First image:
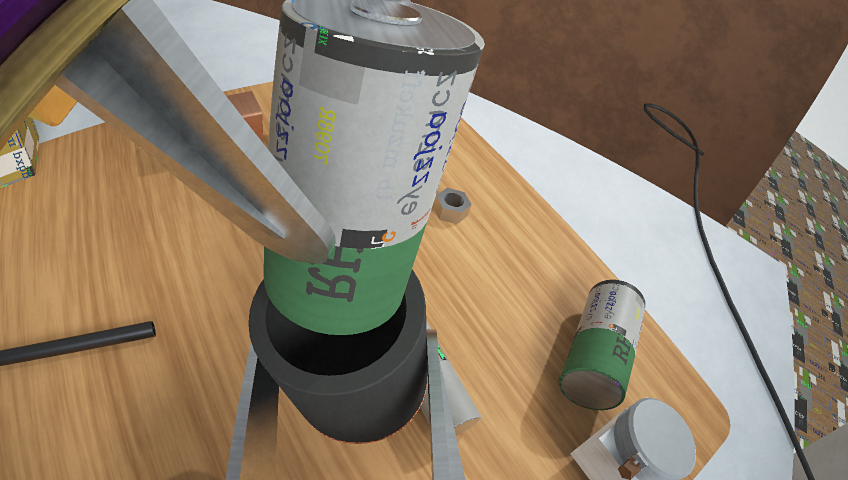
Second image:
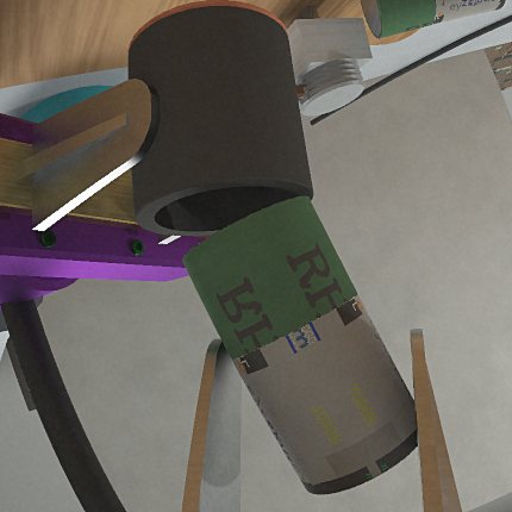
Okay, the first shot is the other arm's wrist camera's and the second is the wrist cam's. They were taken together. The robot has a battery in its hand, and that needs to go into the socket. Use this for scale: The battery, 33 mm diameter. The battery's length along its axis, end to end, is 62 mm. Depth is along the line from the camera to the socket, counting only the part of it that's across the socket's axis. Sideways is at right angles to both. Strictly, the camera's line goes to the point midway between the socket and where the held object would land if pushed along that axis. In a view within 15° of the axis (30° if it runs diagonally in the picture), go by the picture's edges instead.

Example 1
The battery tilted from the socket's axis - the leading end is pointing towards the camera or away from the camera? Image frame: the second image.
towards
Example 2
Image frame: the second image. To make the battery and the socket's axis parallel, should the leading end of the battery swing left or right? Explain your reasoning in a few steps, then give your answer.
Leading end at [245, 228]
50 mm back along its center line: [344, 418]
If it were straight, that would be at [284, 444]
The difference has a component of 65.5 px right
At about 4.34 px/mm, that's 65.5 / 4.34 = 15.1 mm
Its rear end leans asin(15.1 / 50) = 18° that way, so its leading end points left
Answer: right
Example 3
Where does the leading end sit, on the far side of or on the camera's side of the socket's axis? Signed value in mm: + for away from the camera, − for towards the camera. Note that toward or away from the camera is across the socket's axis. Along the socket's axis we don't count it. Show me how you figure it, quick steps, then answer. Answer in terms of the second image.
The second image: leading end at [245, 228], socket at [225, 211]
The first image: leading end at [334, 278], socket at [334, 308]
Let g be the gap along the axis, d the offset away from the second image's camera, and s the offset to the right in the second image
s ≈ 4.2 mm
In the second image it looks 4.5 mm out along the axis: 0.96 g + 0.28 d = 4.5
In the first image it looks 6.6 mm out along the axis: 0.53 g - 0.72 d + 0.44 s = 6.6
Solving: g = 5.4 mm, d = -2.6 mm
Answer: -2.6
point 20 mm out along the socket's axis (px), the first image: [317, 259]
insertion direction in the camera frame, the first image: [0.03, 0.60, 0.80]
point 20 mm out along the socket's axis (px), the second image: [237, 294]
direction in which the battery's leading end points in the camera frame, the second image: [-0.46, -0.89, 0.00]
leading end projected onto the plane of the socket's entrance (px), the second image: [241, 205]
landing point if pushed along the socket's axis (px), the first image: [338, 291]
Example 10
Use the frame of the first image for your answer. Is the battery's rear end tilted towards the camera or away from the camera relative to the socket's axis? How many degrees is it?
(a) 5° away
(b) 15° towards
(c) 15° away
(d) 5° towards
a
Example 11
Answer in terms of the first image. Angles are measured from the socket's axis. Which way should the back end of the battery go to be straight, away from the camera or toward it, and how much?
Toward the camera, 5 degrees.
